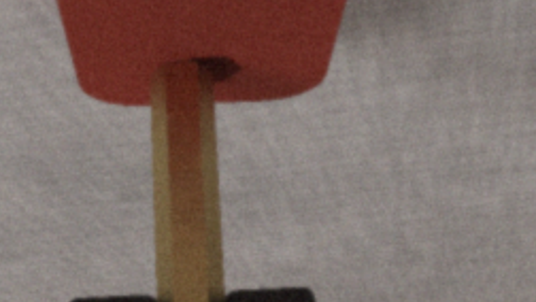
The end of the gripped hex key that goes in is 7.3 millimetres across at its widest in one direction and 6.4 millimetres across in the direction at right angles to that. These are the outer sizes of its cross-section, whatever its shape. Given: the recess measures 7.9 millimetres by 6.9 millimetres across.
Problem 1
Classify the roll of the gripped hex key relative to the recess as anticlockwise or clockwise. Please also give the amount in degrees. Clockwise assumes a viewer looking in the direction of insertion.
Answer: 0 degrees
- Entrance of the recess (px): (209, 69)
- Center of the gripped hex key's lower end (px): (181, 71)
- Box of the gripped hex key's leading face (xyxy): [155, 60, 206, 81]
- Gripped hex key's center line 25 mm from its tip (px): (190, 283)
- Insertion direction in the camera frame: [-0.06, -0.93, 0.36]
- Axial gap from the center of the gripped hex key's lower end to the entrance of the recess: 0.1 mm
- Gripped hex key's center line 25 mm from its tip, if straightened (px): (190, 283)
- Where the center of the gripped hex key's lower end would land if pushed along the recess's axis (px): (181, 69)
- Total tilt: 0 degrees
